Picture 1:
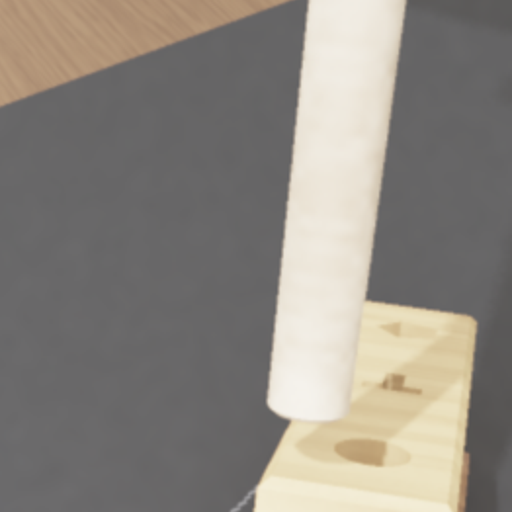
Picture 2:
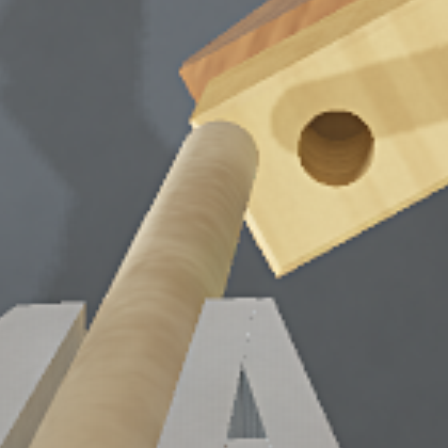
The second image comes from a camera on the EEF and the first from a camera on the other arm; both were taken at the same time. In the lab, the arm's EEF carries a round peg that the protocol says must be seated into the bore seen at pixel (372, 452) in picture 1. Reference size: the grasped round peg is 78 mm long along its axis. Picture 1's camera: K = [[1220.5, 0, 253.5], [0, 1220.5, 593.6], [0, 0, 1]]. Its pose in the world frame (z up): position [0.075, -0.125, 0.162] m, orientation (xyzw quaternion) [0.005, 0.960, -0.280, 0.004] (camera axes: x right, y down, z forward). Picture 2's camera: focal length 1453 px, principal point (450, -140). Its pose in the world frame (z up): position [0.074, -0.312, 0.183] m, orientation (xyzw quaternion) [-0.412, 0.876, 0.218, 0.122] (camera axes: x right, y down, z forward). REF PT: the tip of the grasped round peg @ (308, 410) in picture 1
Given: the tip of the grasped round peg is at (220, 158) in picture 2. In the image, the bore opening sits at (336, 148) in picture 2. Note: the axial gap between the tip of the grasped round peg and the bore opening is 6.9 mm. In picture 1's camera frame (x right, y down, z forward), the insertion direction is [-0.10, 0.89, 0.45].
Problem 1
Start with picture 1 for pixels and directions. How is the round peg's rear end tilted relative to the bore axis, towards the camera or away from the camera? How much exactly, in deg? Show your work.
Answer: Tip at (308, 410)
30 mm back along its center line: (347, 86)
If it were straight, that would be at (348, 86)
The difference has a component of 0.1 px towards the camera
At about 0.95 px/mm, that's 0.1 / 0.95 = 0.1 mm
Its rear end leans asin(0.1 / 30) = 0° that way
=> 0°

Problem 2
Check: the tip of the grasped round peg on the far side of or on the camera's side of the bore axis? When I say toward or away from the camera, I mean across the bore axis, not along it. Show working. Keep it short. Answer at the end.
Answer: Picture 1: tip at (308, 410), bore at (372, 452)
Picture 2: tip at (220, 158), bore at (336, 148)
Let g be the gap along the axis, d the offset away from picture 1's camera, and s the offset to the right in picture 1
s ≈ -7.2 mm
In picture 1 it looks 3.2 mm out along the axis: 0.94 g + 0.34 d + 0.01 s = 3.2
In picture 2 it looks -12.0 mm across the axis (right is positive): 0.82 d + 0.58 s = -12.0
Solving: g = 6.9 mm, d = -9.5 mm
=> Camera's side

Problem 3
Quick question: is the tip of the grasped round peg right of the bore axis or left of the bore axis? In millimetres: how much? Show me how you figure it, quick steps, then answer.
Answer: Tip at (308, 410), bore at (372, 452)
Gap along the axis ≈ 6.9 mm
Pushed straight in, it lands at (300, 475)
Its miss has a component of 68.4 px left
Scale that way ≈ 9.51 px/mm
Offset = 68.4 / 9.51 = 7.2 mm
=> Left, 7.2 mm

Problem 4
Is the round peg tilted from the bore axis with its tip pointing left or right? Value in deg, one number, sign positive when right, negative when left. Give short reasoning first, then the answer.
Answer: Tip at (308, 410)
30 mm back along its center line: (347, 86)
If it were straight, that would be at (348, 86)
The difference has a component of 1.1 px left
At about 11.34 px/mm, that's 1.1 / 11.34 = 0.1 mm
Its rear end leans asin(0.1 / 30) = 0° that way
=> 0

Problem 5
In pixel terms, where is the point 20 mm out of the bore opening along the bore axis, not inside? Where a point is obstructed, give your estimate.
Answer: (400, 266)

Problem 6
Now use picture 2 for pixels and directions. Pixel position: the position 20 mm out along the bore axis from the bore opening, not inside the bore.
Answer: (334, 198)

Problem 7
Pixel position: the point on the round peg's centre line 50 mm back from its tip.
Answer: (151, 336)

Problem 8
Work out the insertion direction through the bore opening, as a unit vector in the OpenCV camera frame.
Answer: [-0.07, -0.04, 1.00]

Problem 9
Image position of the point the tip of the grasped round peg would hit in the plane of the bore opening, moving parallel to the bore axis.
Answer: (225, 142)

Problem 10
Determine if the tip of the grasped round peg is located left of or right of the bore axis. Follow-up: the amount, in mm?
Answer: Left, 12.0 mm

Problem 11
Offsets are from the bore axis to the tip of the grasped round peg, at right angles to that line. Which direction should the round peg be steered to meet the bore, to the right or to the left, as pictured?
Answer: It should be steered to the right.
